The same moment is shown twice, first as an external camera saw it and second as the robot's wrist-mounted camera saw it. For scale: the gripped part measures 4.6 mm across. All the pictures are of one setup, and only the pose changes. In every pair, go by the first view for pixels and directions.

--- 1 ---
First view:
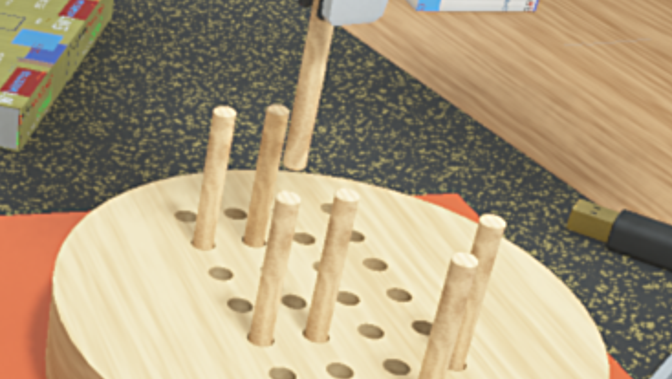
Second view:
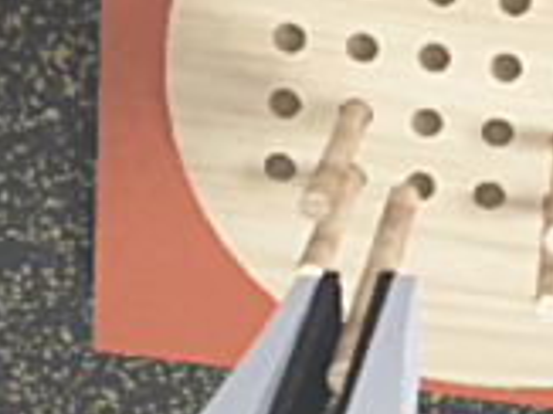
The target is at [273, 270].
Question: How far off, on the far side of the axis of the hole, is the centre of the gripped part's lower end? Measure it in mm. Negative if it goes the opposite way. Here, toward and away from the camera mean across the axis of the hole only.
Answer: 0.0

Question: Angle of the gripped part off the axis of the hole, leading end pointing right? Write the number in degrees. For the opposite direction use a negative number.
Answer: 0.0

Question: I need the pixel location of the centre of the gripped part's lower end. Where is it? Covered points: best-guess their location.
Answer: [293, 165]

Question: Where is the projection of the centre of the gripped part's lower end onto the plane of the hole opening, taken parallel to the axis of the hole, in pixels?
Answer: [273, 270]

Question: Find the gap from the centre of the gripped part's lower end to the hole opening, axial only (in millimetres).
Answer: 25.7 mm

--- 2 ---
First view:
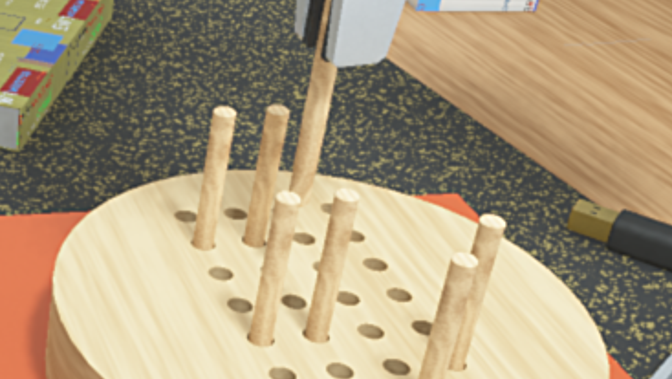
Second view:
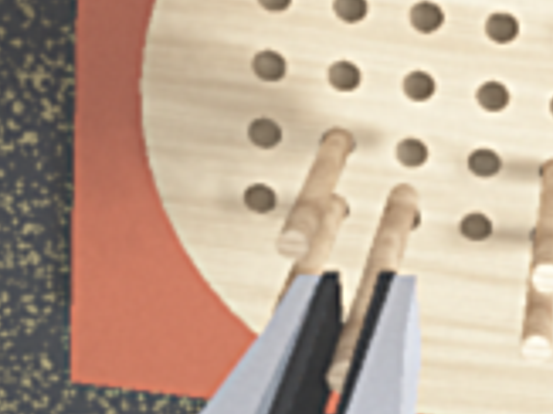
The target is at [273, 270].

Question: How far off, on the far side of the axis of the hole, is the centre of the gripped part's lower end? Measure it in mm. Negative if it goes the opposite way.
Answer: -0.4

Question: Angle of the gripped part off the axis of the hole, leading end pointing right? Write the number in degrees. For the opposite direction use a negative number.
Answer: 0.0

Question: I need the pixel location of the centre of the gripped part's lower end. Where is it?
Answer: [297, 201]

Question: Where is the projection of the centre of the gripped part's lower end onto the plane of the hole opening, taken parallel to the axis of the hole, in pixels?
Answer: [283, 273]

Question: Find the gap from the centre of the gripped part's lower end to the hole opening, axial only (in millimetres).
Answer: 17.8 mm

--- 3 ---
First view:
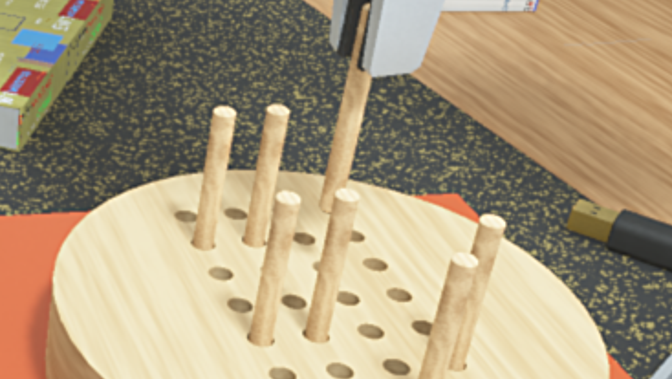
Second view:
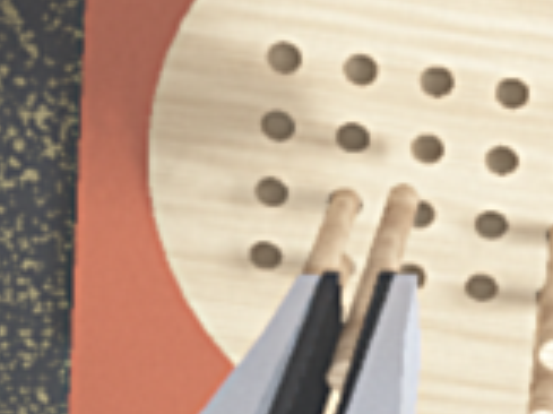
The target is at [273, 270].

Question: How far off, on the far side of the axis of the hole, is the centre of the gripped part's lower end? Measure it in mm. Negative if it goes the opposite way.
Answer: 6.4

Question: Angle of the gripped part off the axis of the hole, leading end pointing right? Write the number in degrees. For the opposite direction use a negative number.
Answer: -0.6

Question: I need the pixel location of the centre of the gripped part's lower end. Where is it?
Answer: [329, 208]

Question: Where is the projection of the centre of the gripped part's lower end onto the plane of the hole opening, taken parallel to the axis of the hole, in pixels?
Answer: [317, 263]

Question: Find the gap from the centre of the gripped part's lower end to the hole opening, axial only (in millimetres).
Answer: 14.0 mm

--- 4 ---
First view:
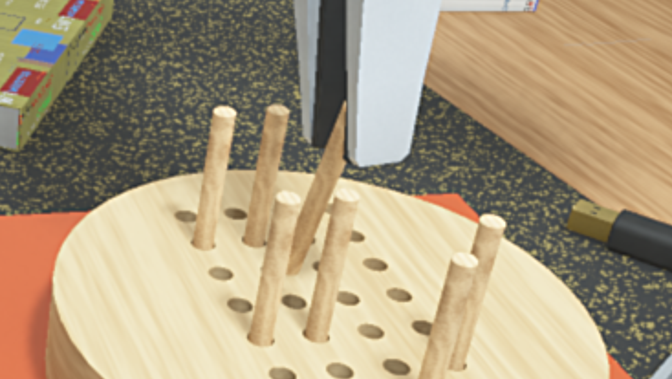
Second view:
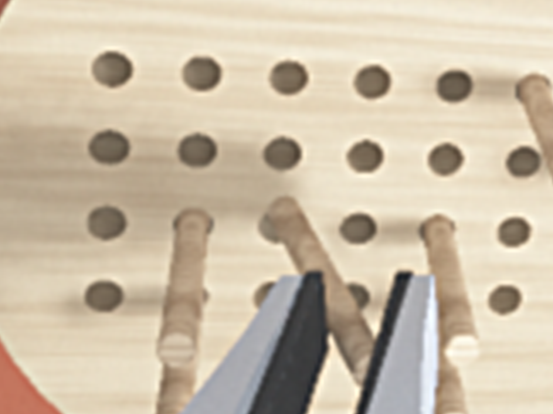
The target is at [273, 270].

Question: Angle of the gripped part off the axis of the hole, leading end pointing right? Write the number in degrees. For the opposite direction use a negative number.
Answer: -7.9

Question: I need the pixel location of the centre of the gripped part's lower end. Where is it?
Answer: [288, 269]

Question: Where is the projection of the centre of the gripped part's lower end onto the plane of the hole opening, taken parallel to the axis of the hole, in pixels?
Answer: [288, 271]

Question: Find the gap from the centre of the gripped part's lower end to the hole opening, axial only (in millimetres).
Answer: 0.6 mm

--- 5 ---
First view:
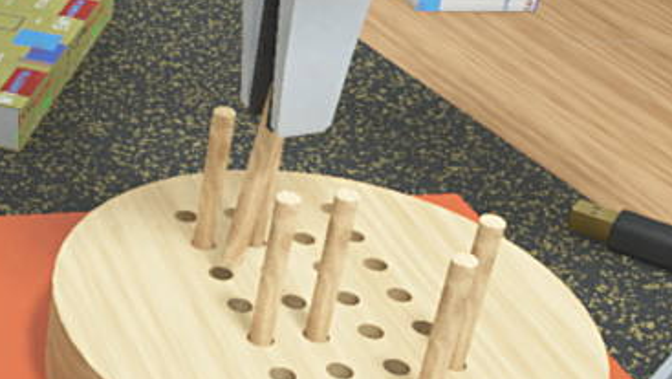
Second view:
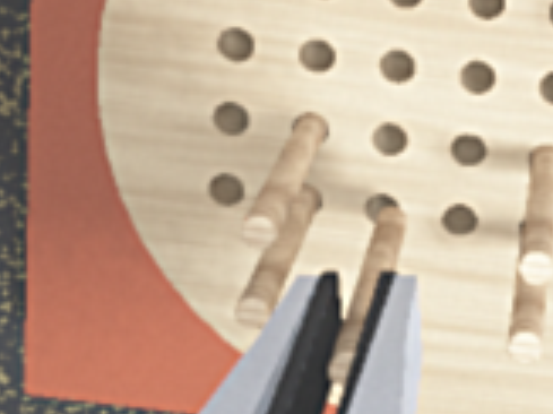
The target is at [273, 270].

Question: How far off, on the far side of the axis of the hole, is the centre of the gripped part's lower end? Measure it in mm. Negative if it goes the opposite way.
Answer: -6.6

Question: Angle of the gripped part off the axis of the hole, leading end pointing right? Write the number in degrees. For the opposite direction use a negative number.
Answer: -5.2

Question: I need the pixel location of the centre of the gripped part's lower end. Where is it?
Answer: [232, 261]

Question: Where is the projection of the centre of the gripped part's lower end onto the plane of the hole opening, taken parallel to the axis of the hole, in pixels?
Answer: [228, 278]

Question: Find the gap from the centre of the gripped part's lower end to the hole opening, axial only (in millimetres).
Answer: 4.5 mm
